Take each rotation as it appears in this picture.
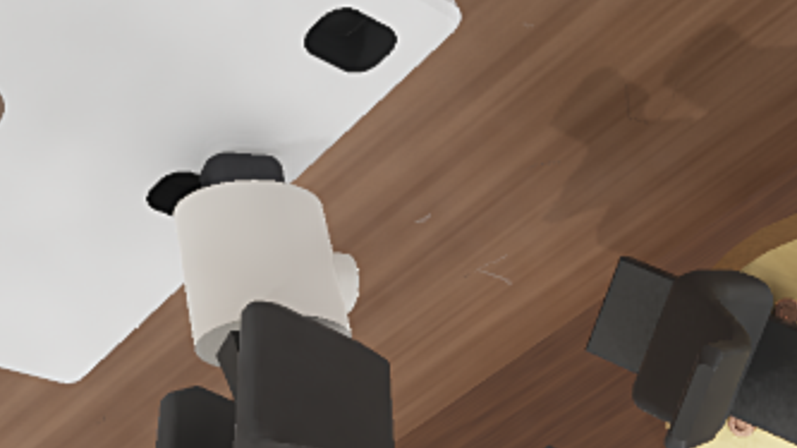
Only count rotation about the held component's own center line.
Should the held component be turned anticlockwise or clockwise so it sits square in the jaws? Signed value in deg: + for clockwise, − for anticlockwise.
+15
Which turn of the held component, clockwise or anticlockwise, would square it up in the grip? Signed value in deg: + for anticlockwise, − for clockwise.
-15
